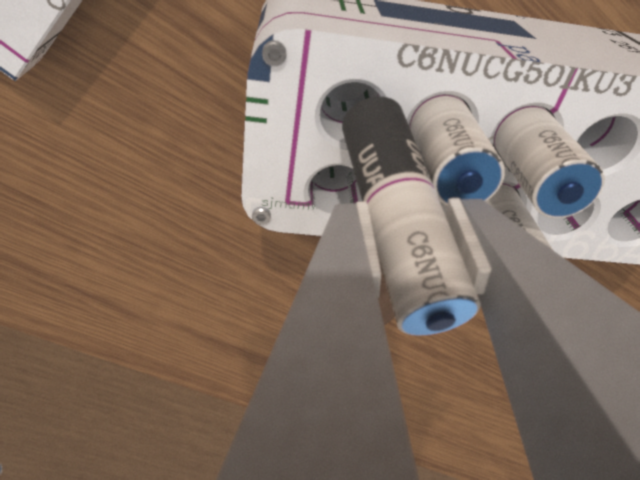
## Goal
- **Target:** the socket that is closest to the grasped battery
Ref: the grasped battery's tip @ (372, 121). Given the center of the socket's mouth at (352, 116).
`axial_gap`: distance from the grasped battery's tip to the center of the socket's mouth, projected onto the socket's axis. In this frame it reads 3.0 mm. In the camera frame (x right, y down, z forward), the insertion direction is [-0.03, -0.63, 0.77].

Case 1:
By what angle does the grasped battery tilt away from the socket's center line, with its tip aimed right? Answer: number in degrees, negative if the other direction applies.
-3
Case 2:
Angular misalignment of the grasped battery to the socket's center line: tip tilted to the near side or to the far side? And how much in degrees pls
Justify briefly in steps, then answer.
If it were straight, the grasped battery would be seen about 27° from end-on
It's seen about 44° from end-on
Its tail end leans 44 - 27 = 17° to the far side, so its tip points to the near side
Answer: Near side, 17°
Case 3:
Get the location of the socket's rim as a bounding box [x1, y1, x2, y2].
[319, 84, 385, 145]
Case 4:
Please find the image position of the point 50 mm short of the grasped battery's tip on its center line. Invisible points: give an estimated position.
(439, 318)
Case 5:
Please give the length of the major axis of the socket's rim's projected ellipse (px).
66 px
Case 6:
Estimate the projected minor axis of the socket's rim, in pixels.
60 px
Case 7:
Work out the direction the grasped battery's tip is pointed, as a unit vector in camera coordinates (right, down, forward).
[-0.16, -0.81, 0.57]
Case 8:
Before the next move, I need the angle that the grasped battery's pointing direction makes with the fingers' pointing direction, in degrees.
17°
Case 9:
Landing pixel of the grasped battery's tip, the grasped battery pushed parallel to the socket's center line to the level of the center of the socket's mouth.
(370, 115)
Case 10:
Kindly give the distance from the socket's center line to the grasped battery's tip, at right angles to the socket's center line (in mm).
4.2 mm
